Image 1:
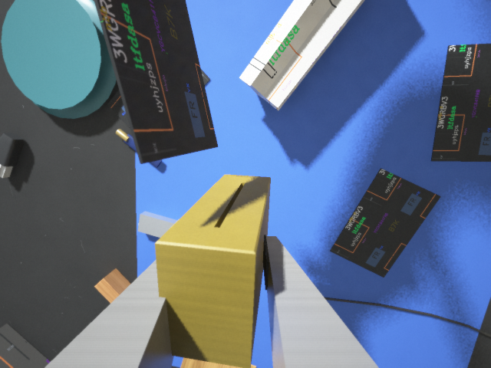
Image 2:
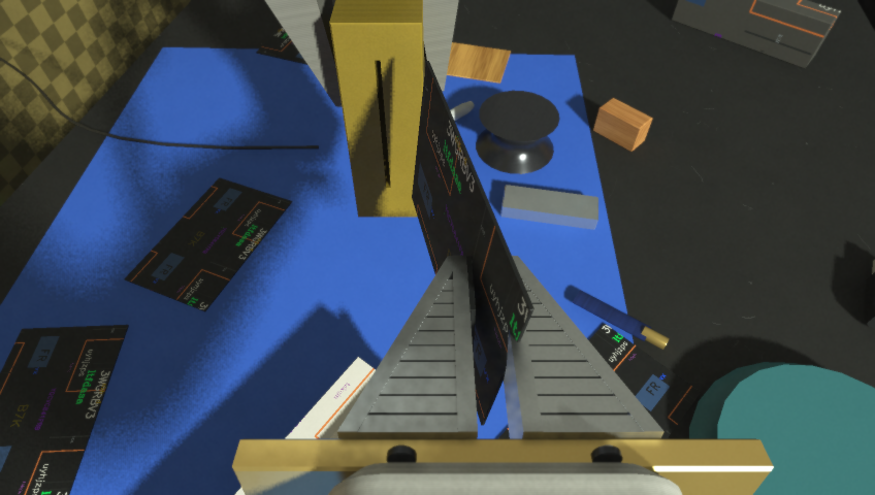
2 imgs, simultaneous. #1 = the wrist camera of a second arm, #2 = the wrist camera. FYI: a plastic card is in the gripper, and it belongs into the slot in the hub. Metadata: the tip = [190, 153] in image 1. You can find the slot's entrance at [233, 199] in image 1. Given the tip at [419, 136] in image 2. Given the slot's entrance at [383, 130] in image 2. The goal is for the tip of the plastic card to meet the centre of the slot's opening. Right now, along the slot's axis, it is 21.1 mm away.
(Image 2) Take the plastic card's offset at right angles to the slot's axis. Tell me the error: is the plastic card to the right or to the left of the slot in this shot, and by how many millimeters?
To the right, 12.3 millimeters

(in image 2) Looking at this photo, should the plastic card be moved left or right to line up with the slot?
It should be moved left.

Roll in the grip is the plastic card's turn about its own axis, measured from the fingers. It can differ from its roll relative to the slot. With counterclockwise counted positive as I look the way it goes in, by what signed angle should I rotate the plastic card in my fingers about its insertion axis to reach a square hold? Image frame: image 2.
6.5°

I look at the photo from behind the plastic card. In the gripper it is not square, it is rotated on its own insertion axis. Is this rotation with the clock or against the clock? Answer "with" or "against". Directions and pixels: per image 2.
with

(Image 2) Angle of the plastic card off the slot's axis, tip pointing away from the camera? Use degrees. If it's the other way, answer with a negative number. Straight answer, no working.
-1.9

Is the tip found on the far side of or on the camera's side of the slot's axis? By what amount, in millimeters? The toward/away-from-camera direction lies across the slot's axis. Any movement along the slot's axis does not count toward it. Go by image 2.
camera's side, 14.1 mm

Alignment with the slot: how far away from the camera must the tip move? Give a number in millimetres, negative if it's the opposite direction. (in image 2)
+14.1

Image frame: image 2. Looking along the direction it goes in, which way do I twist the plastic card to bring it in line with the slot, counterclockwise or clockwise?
Twist it 6.1° counterclockwise.

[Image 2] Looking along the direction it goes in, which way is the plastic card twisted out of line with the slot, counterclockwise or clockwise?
It's twisted 6.1° clockwise out of line.

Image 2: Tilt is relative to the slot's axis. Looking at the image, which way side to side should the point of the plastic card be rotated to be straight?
Right

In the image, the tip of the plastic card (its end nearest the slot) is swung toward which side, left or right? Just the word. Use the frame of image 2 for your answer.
left
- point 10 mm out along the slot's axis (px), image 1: [233, 176]
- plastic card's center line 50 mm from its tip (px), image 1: [153, 3]
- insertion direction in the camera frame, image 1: [-0.03, 0.96, 0.27]
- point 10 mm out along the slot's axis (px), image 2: [381, 147]
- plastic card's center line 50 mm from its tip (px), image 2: [460, 255]
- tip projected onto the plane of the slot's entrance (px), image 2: [420, 99]
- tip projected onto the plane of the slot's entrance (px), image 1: [192, 207]

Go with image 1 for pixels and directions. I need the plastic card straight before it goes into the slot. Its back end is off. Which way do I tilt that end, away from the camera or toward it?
Toward the camera.
